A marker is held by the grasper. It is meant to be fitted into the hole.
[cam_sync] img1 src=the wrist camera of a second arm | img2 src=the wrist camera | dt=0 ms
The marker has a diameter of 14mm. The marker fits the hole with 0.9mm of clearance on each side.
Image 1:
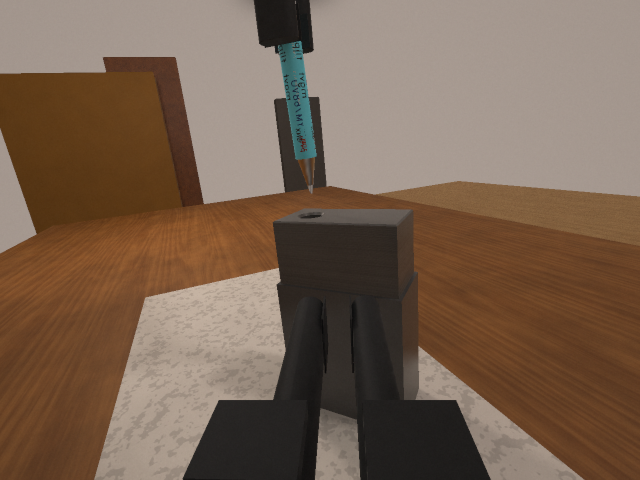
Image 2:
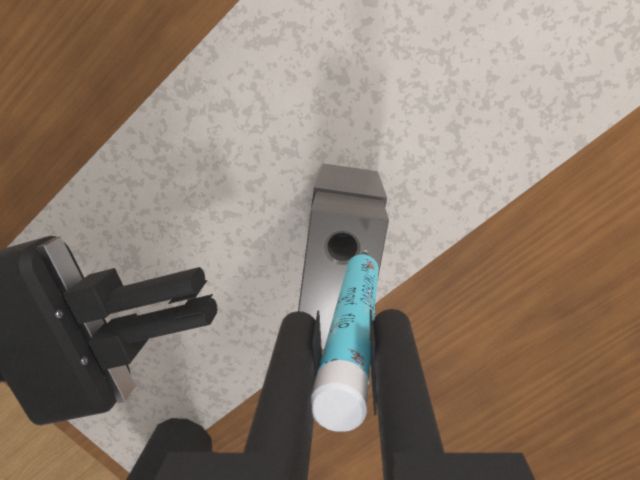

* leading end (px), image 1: (311, 193)
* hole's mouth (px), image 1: (311, 215)
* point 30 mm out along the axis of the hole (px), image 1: (306, 169)
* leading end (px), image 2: (365, 251)
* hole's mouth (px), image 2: (342, 248)
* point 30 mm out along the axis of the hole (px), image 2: (341, 269)
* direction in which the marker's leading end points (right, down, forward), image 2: [0.15, -0.29, 0.95]
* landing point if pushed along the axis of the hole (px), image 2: (364, 243)
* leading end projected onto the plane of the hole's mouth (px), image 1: (313, 211)

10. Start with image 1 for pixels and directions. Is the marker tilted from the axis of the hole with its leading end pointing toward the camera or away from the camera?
away

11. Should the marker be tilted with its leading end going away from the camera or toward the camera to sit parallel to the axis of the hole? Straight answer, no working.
toward

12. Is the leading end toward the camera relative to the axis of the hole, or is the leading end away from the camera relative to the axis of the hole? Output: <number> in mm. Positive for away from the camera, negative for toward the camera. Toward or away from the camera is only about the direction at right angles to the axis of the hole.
+11.9

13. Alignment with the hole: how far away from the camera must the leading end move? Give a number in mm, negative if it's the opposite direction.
-11.9

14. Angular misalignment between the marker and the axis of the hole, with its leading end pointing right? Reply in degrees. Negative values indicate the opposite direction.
+3

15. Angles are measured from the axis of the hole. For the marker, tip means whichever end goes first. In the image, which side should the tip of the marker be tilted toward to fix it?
Left

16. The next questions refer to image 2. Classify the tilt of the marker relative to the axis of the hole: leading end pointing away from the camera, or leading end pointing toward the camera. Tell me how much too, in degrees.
away, 1°

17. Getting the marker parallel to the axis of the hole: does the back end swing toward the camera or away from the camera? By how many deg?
away, 1°
